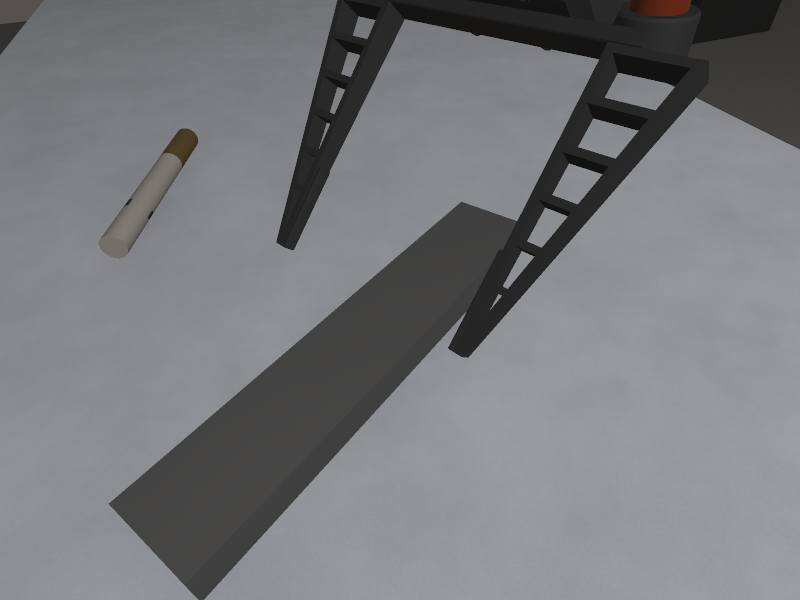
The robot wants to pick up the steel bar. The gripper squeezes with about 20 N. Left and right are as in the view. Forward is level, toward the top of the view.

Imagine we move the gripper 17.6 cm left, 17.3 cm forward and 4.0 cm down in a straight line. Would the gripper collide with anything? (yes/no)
yes
